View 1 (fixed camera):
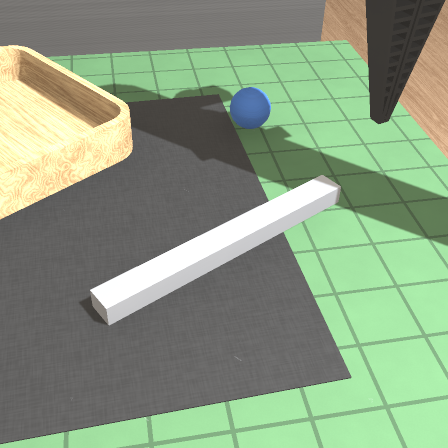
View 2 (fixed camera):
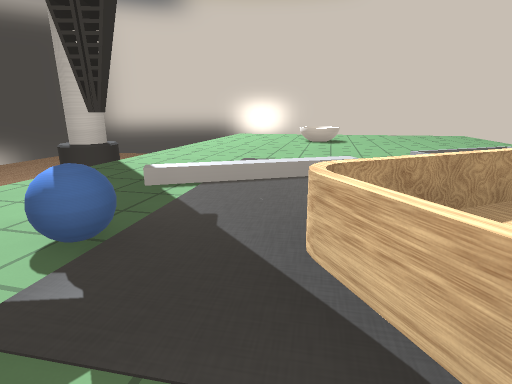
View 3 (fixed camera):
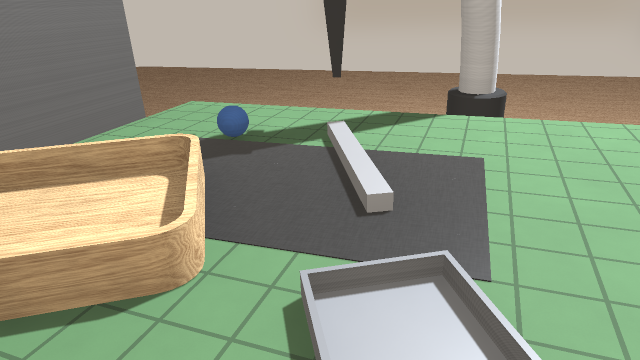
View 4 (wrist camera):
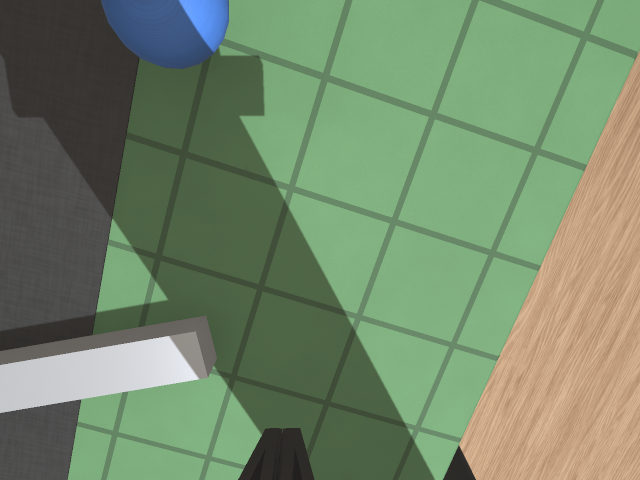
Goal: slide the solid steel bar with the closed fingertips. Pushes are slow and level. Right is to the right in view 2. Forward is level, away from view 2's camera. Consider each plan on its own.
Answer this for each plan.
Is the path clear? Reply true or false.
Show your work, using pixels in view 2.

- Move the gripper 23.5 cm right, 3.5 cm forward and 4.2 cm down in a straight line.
Path of the gripper's tip: (96, 112) to (337, 151)
Height above the table: 6.8 cm to 2.6 cm
Nothing is in the way.
Answer: true

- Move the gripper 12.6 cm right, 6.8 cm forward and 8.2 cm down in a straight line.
Path of the gripper's tip: (96, 112) to (238, 181)
Height above the table: 6.8 cm to -1.4 cm
After 13.7 cm, a finger hits the table at (219, 171).
Answer: false
